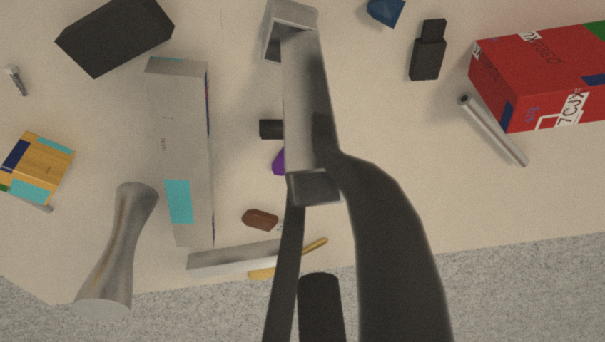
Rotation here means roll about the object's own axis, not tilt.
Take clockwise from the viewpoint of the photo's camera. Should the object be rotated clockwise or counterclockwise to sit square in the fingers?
Clockwise
